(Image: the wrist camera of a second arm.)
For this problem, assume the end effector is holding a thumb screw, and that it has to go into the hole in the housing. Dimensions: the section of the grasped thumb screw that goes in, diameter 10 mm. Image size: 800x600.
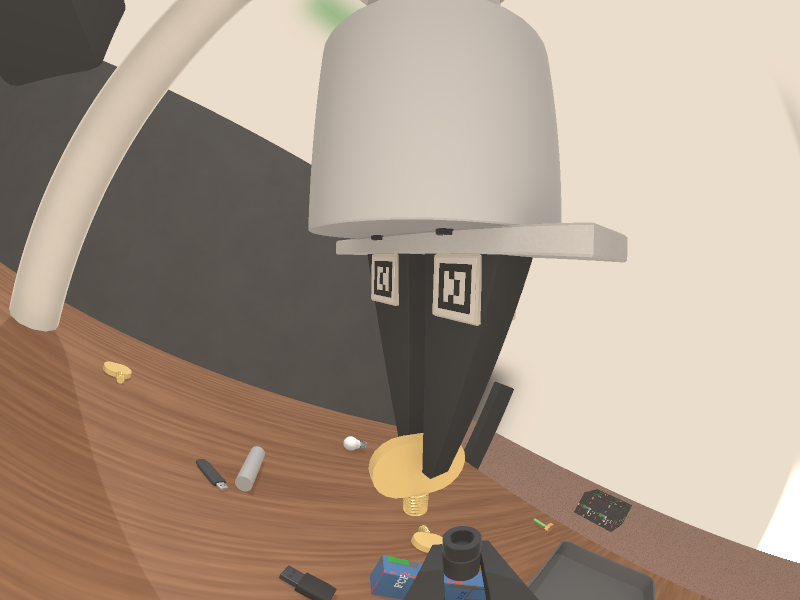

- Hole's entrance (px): x=462, y=537
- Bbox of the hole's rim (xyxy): [450, 529, 474, 544]
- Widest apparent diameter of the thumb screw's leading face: 24 px
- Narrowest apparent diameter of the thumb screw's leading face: 16 px
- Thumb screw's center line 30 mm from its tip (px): x=418, y=449
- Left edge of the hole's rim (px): x=450, y=537
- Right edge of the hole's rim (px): x=474, y=535
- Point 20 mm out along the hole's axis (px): x=462, y=504
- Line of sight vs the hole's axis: 48.2 deg
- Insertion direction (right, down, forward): [0.07, 1.00, -0.01]
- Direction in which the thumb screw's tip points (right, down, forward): [-0.02, 0.99, 0.12]
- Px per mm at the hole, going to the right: 2.2
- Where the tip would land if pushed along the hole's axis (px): x=418, y=551
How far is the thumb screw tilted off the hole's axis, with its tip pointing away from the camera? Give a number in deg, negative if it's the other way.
7.0
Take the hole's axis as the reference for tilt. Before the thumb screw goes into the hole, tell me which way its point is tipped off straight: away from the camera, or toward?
Away
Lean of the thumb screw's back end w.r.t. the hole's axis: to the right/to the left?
Right
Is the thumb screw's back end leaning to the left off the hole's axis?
No
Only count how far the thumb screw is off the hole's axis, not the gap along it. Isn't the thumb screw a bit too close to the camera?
Yes
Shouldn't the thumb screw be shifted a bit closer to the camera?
No
